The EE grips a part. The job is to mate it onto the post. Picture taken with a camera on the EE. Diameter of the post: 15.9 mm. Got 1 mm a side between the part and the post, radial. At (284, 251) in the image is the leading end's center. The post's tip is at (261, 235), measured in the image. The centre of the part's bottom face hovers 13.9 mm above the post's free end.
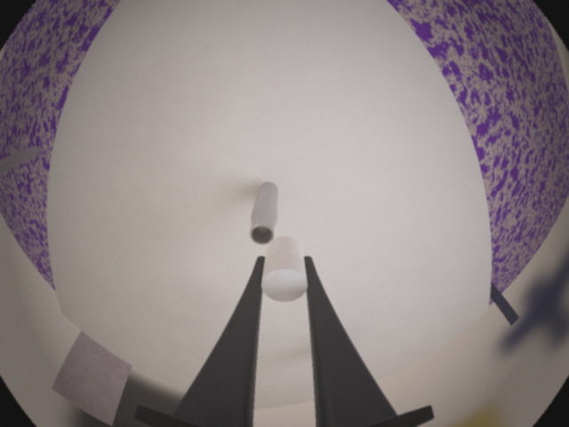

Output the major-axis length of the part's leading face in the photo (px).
36 px
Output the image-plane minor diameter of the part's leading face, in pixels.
30 px
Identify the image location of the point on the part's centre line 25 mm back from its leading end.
(284, 280)
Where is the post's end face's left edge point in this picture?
(249, 234)
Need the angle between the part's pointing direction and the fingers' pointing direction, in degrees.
7.6 deg
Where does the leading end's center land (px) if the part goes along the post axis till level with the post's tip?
(284, 238)
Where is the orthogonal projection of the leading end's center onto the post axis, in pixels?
(259, 248)
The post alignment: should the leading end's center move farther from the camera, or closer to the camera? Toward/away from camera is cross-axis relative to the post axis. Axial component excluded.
Closer
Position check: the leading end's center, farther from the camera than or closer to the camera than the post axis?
Farther
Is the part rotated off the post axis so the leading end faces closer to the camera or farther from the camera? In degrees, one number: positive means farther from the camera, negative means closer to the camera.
3.8
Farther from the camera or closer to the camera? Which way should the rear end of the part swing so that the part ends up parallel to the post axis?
Farther
